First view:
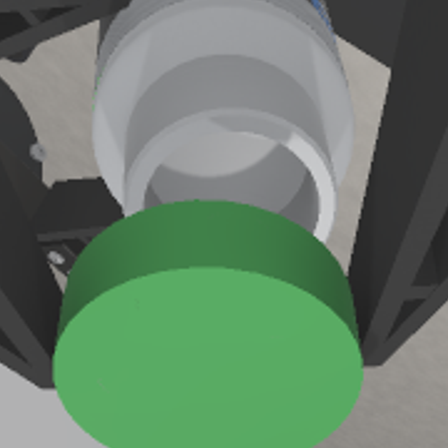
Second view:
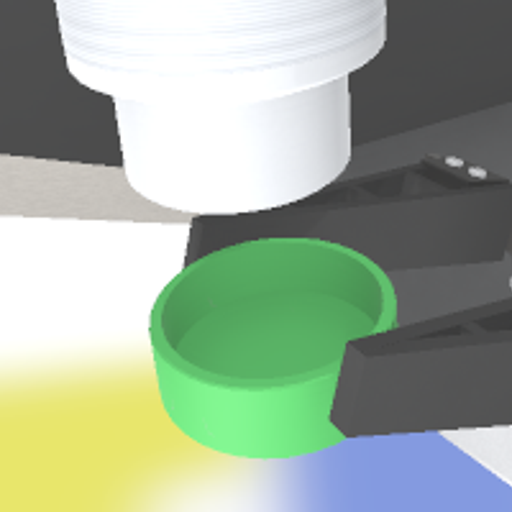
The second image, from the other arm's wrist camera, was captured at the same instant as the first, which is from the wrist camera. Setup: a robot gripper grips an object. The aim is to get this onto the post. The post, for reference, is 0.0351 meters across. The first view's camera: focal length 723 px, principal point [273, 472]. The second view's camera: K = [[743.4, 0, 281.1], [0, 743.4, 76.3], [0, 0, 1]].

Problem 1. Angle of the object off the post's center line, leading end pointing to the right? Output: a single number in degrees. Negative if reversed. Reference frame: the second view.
-1
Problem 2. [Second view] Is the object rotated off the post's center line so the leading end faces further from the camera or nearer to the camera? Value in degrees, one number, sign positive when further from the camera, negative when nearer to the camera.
2
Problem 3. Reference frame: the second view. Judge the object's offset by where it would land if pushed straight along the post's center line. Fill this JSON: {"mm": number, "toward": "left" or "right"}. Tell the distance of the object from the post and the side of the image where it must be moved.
{"mm": 3, "toward": "left"}
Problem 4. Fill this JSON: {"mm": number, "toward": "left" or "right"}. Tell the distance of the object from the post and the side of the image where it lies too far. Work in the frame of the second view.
{"mm": 3, "toward": "right"}
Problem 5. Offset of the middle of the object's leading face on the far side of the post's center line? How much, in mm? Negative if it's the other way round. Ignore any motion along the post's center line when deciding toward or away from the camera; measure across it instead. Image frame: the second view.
-3
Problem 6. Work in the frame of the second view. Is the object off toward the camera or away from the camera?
toward the camera
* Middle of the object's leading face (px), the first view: [210, 321]
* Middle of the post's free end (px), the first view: [232, 215]
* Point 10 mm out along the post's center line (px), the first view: [236, 255]
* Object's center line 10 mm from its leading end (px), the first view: [210, 375]
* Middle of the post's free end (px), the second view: [239, 157]
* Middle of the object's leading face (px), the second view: [272, 301]
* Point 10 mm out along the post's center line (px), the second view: [244, 213]
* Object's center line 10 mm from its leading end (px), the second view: [277, 351]
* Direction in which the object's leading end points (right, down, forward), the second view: [-0.09, -0.95, -0.31]
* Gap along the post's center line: 25 mm
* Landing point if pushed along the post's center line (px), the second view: [260, 165]
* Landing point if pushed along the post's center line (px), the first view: [203, 211]
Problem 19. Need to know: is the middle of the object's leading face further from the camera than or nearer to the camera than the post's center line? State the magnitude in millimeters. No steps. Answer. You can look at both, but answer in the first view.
1 mm nearer
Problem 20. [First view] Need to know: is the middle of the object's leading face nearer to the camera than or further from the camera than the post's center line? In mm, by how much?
1 mm nearer
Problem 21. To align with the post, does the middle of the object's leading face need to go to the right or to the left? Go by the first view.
Right
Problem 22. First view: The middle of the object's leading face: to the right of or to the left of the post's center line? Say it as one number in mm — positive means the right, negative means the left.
-5
